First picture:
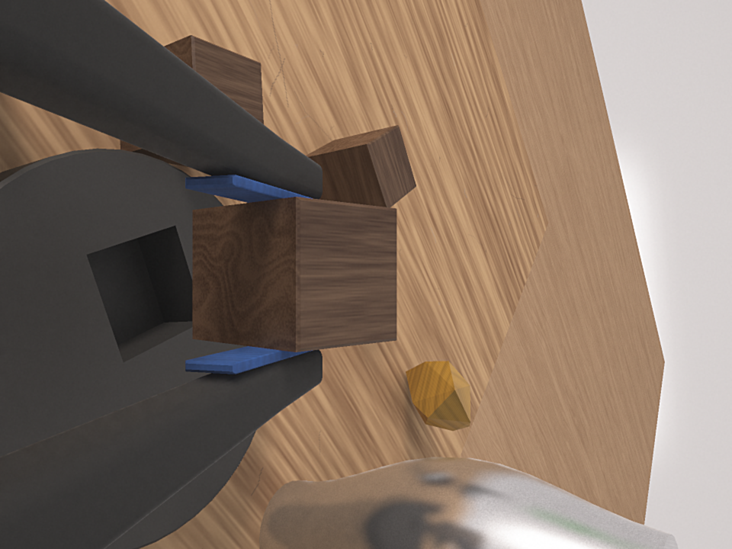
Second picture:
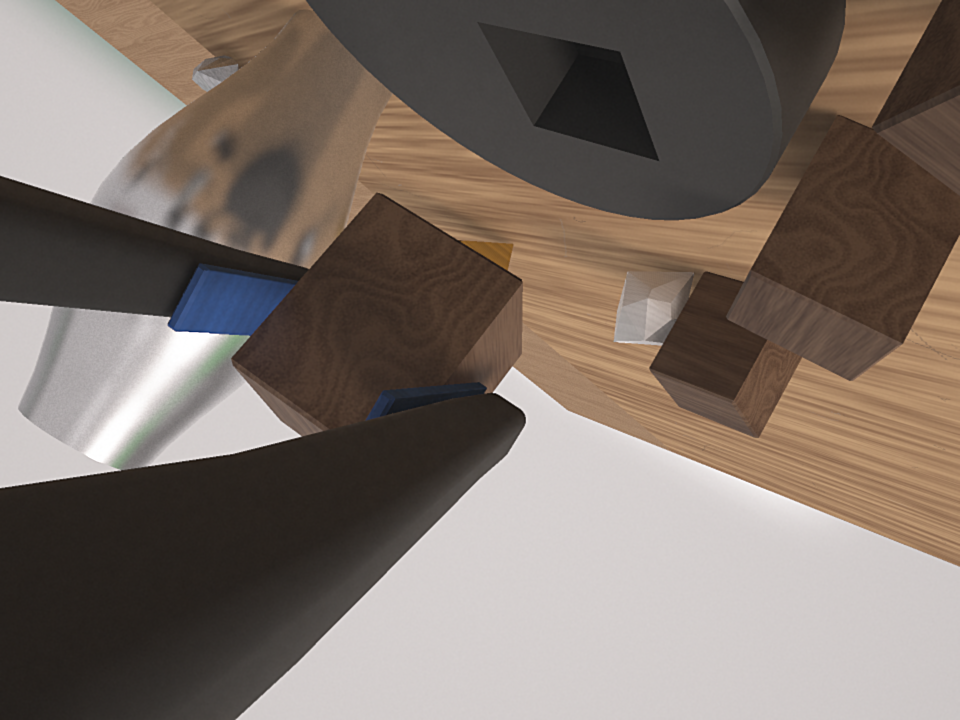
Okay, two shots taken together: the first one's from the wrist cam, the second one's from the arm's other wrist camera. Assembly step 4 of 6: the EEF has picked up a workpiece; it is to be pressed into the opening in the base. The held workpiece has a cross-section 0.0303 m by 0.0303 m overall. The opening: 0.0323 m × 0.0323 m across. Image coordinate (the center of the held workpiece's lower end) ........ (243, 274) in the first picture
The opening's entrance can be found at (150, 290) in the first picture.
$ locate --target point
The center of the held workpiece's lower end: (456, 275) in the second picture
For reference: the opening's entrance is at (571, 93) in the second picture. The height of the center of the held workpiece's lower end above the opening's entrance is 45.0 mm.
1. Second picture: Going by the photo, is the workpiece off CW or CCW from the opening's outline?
It's off 18° CW.
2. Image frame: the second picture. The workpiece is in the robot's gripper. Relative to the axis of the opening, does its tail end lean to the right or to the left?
left
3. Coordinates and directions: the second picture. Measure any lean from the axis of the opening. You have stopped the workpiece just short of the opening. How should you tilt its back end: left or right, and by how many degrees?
Right, 6°
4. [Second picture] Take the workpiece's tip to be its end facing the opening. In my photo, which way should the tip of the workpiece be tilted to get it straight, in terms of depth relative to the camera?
Toward the camera
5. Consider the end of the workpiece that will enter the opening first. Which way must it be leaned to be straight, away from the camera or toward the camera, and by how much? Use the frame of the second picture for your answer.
Toward the camera, 7°
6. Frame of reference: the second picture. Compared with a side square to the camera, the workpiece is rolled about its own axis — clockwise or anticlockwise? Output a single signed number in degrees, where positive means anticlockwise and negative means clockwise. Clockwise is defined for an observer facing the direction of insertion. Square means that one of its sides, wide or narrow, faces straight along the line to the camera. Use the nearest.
20
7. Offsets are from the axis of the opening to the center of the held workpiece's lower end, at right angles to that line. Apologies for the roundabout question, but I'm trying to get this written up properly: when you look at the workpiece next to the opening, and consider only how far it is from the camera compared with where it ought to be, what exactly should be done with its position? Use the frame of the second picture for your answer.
Move it farther from the camera
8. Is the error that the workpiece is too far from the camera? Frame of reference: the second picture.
No
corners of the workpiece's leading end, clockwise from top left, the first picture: (193, 213), (288, 220), (288, 328), (193, 335)
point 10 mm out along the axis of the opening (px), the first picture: (172, 288)
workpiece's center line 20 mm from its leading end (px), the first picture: (295, 274)
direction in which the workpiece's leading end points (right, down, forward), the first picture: [-0.73, 0.00, 0.68]
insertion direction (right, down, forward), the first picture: [-0.83, 0.07, 0.56]
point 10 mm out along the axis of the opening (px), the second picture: (545, 134)
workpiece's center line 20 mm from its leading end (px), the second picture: (389, 358)
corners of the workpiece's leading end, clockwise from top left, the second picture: (382, 193), (521, 279), (521, 347), (404, 273)
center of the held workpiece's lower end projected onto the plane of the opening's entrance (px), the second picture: (578, 80)
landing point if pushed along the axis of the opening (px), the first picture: (133, 284)
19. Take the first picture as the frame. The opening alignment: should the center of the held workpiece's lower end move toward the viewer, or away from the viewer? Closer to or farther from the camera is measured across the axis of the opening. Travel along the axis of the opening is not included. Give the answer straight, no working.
away
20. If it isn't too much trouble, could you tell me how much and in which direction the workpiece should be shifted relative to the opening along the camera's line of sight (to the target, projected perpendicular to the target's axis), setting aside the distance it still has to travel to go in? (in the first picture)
5.7 mm away from the camera
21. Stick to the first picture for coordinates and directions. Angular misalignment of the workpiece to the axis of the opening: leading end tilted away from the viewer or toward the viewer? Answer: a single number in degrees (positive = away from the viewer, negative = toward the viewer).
9
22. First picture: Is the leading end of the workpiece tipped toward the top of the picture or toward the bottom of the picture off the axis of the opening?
up
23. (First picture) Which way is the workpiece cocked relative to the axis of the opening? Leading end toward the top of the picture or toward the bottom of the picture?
up
